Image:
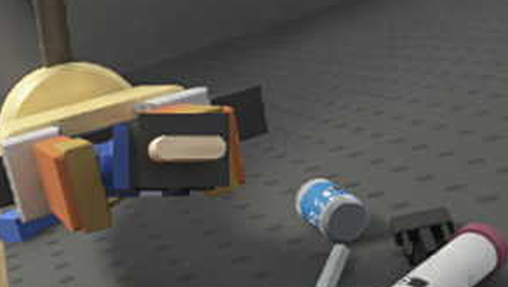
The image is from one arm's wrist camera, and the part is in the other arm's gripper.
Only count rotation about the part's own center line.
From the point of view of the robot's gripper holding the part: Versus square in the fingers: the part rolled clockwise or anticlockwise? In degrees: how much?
Anticlockwise, 14.6°

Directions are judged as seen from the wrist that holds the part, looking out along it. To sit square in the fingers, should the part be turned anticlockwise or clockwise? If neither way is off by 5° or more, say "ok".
Clockwise
